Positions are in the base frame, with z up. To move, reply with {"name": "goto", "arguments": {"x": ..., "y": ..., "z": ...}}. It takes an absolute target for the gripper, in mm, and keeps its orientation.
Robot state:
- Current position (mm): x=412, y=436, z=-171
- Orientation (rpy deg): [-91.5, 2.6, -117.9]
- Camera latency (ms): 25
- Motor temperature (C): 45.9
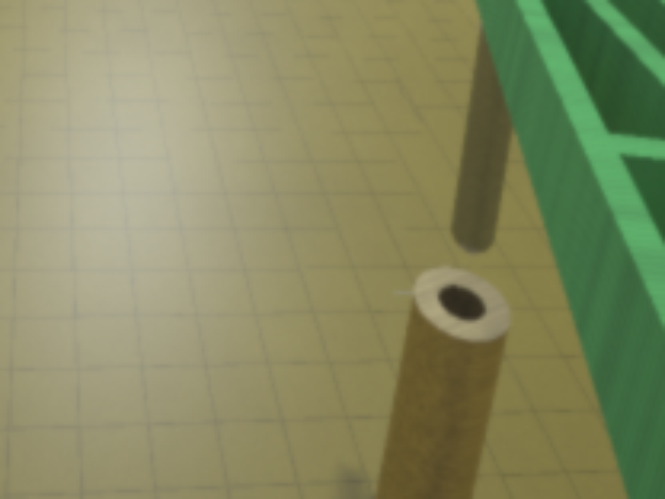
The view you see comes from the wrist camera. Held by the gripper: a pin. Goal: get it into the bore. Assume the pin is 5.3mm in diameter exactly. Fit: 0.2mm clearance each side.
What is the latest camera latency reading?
25 ms
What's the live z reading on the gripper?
-171
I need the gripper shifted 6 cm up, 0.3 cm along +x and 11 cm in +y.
{"name": "goto", "arguments": {"x": 415, "y": 546, "z": -111}}
